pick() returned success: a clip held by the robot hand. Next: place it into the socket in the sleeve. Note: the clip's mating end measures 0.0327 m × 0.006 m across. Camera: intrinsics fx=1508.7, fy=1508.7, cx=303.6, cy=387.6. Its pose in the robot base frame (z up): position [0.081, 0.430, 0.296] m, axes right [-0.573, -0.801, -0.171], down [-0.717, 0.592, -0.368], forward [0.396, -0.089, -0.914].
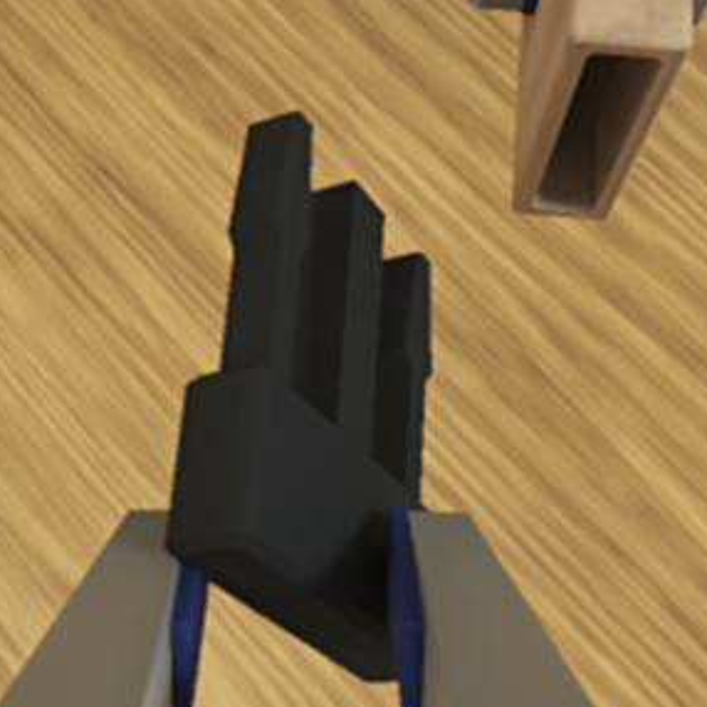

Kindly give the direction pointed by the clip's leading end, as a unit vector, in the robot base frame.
[0.77, -0.62, -0.12]
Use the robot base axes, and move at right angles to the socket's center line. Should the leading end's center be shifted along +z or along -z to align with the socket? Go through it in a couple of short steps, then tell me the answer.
Move right ≈ 24.0 mm, along [-0.65, -0.75, -0.10]
Move to the far side ≈ -8.5 mm, along [0.12, 0.03, -0.99]
z: 24.0 × -0.1 + -8.5 × -0.99 = 6.0 mm
So: +z
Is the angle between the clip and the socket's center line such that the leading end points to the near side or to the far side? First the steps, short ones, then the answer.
If it were straight, the clip would be seen about 66° from end-on
It's seen about 55° from end-on
Its back end leans 66 - 55 = 11° to the near side, so its leading end points to the far side
So: Far side
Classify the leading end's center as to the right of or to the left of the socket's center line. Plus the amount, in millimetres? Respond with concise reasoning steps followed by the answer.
Leading end at [345, 199], socket at [590, 141]
Gap along the axis ≈ 3.6 mm
Pushed straight in, it lands at [348, 168]
Its miss has a component of 240.2 px left
Scale that way ≈ 10.01 px/mm
Offset = 240.2 / 10.01 = 24.0 mm
So: Left, 24.0 mm
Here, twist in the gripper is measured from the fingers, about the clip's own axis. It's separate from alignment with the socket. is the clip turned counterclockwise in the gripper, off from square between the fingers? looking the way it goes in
yes
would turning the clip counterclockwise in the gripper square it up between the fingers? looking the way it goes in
no
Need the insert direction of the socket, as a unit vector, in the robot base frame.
[0.75, -0.66, 0.07]
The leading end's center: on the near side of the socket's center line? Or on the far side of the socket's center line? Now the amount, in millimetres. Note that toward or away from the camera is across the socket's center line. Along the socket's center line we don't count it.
Far side, 8.5 mm
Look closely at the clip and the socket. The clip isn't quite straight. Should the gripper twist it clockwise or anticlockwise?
clockwise
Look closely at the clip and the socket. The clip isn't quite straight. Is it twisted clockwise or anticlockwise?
anticlockwise
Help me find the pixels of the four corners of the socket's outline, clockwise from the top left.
[587, 51], [665, 58], [592, 213], [530, 208]
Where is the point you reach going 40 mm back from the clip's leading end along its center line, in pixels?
[316, 561]
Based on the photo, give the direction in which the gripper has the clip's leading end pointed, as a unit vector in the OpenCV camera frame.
[0.08, -0.88, 0.47]
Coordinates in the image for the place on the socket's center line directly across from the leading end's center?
[589, 175]
